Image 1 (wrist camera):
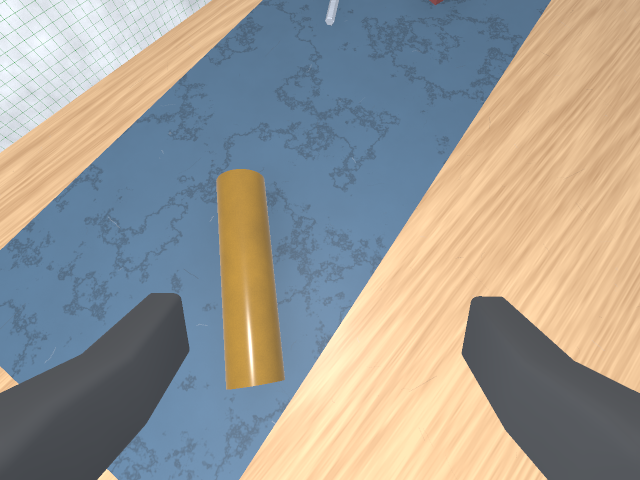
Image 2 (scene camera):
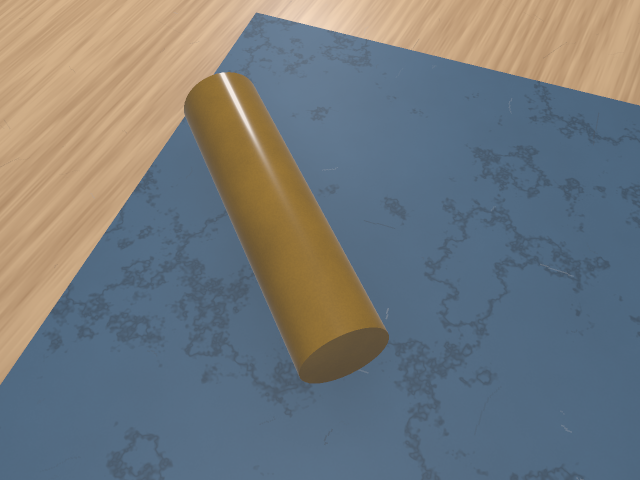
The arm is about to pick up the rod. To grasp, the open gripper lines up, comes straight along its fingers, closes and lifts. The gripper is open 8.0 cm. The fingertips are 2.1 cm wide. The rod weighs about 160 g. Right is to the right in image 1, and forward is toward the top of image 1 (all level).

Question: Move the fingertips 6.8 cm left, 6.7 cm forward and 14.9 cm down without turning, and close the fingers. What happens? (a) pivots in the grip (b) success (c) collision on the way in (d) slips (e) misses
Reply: b

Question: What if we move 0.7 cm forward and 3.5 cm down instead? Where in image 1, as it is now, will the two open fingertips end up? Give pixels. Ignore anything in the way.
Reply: [223, 314] and [427, 316]

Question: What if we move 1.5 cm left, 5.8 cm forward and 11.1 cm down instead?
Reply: [241, 251] and [362, 252]

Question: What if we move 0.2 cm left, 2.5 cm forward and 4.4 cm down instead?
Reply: [229, 276] and [413, 277]
